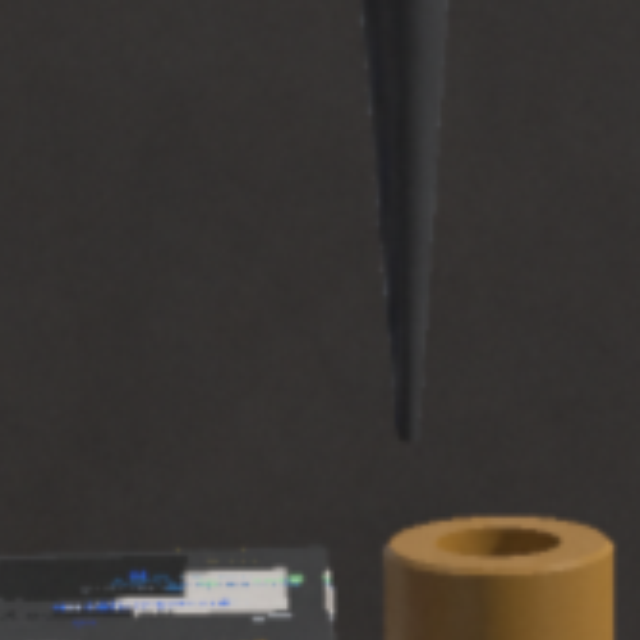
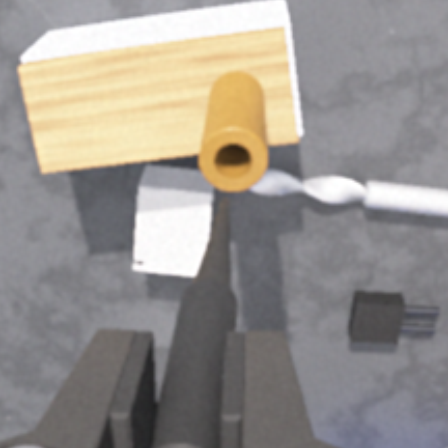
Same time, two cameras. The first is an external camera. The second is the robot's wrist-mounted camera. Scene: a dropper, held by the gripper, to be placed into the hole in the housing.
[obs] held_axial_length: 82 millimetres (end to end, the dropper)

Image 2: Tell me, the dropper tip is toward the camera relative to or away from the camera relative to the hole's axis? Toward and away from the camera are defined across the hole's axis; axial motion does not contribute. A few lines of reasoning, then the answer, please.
Image 2: leading end at x=225, y=200, hole at x=233, y=161
Image 1: leading end at x=407, y=439, hole at x=498, y=541
Let g be the gap along the axis, d the offset away from image 2's camera, and s the offset to the right in image 2
s ≈ -1.1 mm
In image 2 it looks 8.5 mm out along the axis: 0.37 g + 0.93 d + 0.01 s = 8.5
In image 1 it looks 6.9 mm out along the axis: 0.97 g + 0.07 d - 0.22 s = 6.9
Solving: g = 6.4 mm, d = 6.6 mm
Answer: away

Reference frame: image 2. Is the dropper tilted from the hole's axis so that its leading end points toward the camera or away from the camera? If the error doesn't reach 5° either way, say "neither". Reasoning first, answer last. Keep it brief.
If it were straight, the dropper would be seen about 25° from end-on
It's seen about 25° from end-on
Its rear end leans 25 - 25 = 0°
Answer: neither

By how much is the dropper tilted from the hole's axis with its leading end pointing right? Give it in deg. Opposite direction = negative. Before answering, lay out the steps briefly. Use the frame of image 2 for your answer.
Leading end at x=225, y=200
50 mm back along its center line: x=204, y=332
If it were straight, that would be at x=216, y=332
The difference has a component of 11.8 px left
At about 6.36 px/mm, that's 11.8 / 6.36 = 1.9 mm
Its rear end leans asin(1.9 / 50) = 2° that way, so its leading end points right
Answer: +2
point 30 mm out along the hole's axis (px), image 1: x=491, y=93
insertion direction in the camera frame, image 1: [0.01, 0.99, 0.15]
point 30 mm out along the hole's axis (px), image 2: x=229, y=221
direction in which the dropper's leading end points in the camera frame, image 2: [0.04, -0.36, 0.93]
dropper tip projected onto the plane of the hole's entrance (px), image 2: x=226, y=188
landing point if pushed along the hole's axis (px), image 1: x=409, y=532

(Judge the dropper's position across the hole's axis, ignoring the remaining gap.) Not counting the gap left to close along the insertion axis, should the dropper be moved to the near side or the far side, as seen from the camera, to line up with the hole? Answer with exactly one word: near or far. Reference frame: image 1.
near

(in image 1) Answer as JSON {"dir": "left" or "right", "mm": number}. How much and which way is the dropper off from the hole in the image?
{"dir": "left", "mm": 5.9}
